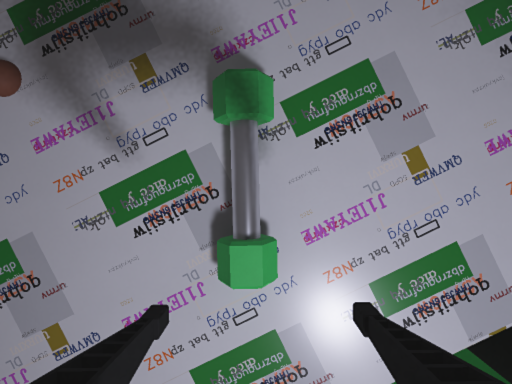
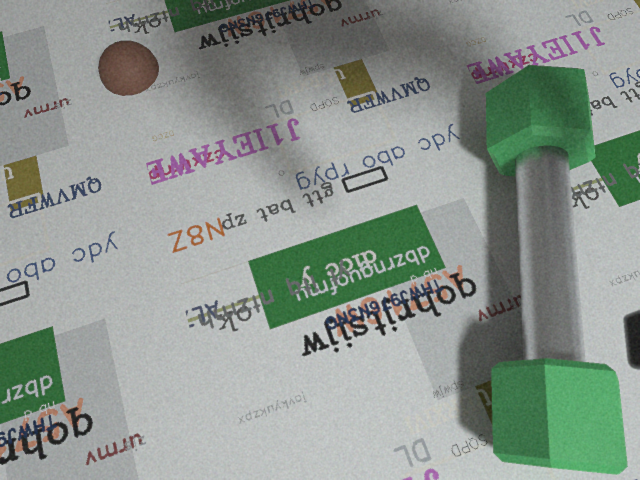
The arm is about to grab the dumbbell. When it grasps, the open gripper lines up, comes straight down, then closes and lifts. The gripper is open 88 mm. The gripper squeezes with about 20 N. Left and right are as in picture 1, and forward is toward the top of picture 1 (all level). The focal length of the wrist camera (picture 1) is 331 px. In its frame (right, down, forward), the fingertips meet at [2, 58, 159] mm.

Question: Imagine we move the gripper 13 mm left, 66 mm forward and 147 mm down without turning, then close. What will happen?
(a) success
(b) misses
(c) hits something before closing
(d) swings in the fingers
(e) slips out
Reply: a

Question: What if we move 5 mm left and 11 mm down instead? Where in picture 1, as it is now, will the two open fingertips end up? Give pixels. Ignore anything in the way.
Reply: [165, 305] and [336, 303]

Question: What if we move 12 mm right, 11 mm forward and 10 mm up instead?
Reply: [188, 299] and [384, 296]
